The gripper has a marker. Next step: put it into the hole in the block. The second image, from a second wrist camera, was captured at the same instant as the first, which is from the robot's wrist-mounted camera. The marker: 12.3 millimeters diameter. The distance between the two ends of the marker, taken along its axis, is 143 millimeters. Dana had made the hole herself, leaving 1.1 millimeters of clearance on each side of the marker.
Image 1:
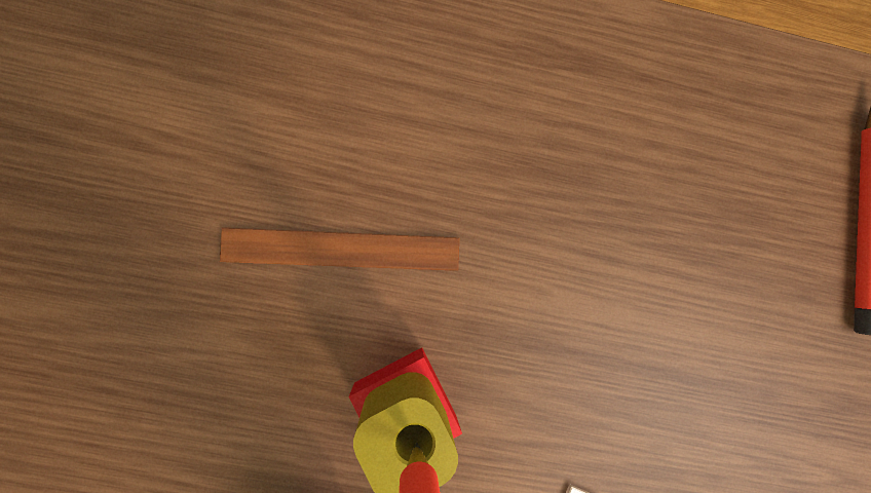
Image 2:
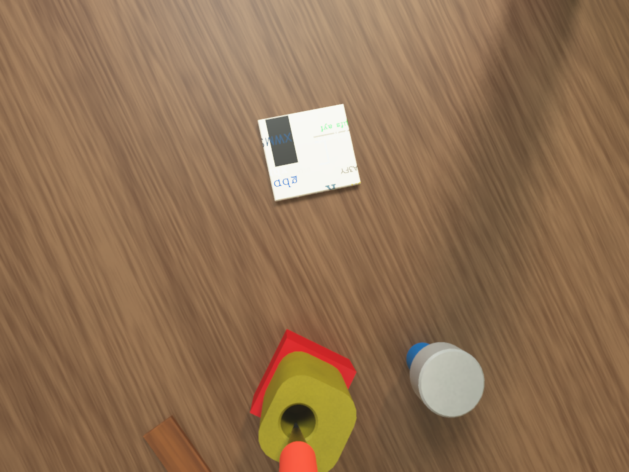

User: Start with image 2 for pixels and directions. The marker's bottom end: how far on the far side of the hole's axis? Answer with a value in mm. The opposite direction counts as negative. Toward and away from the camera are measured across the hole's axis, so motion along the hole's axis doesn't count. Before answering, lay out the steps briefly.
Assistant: Image 2: leading end at (295, 424), hole at (298, 423)
Image 1: leading end at (416, 444), hole at (414, 444)
Let g be the gap along the axis, d the offset away from image 2's camera, and s the offset to the right in image 2
s ≈ -1.0 mm
In image 2 it looks 0.3 mm out along the axis: 0.4 g + 0.92 d + 0.01 s = 0.3
In image 1 it looks -0.1 mm out along the axis: 0.4 g - 0.54 d + 0.74 s = -0.1
Solving: g = 1.3 mm, d = -0.2 mm
=> -0.2
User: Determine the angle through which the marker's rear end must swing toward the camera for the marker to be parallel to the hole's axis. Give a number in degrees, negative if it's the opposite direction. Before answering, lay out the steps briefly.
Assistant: Leading end at (295, 424)
20 mm back along its center line: (297, 449)
If it were straight, that would be at (297, 449)
The difference has a component of 0.0 px away from the camera
At about 2.86 px/mm, that's 0.0 / 2.86 = 0.0 mm
Its rear end leans asin(0.0 / 20) = 0° that way
=> 0
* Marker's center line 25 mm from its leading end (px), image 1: (418, 478)
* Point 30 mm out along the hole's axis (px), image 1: (416, 486)
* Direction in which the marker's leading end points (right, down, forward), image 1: [-0.07, 0.03, 1.00]
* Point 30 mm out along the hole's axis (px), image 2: (301, 463)
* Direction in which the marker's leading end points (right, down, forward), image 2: [-0.07, 0.03, 1.00]
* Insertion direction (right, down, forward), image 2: [-0.07, 0.03, 1.00]
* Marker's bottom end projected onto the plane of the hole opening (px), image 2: (295, 422)
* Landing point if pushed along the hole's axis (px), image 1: (416, 442)
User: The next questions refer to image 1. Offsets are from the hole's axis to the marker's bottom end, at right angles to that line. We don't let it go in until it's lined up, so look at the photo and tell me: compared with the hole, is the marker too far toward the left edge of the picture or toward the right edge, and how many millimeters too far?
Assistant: Toward the right edge, 0.8 mm
